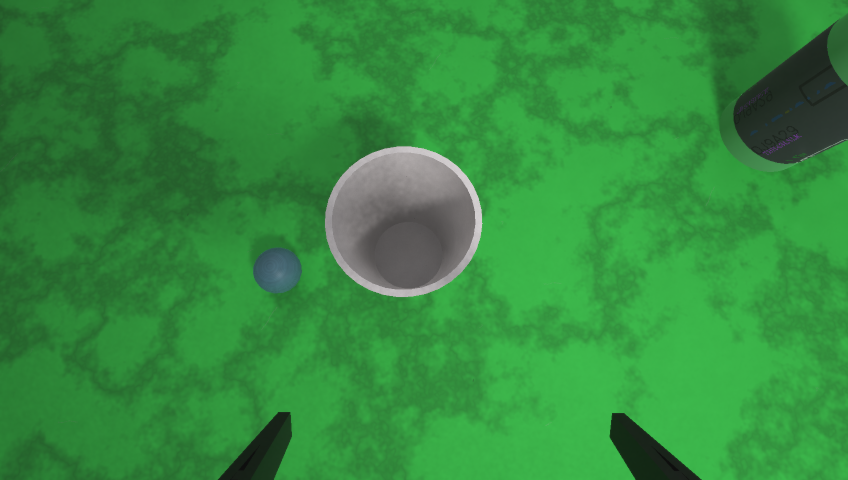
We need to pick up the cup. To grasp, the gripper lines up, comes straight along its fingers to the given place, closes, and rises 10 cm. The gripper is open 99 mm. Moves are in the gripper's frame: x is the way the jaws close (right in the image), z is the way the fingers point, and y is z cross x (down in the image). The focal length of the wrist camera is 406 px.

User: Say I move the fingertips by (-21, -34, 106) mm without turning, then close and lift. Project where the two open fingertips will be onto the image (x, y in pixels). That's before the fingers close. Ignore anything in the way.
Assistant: (310, 246) and (490, 247)

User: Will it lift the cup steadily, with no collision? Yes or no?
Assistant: Yes

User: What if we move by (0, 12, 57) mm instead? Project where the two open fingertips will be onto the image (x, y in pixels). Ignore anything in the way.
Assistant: (332, 369) and (550, 369)

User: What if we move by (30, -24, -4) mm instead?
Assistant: (387, 358) and (728, 360)
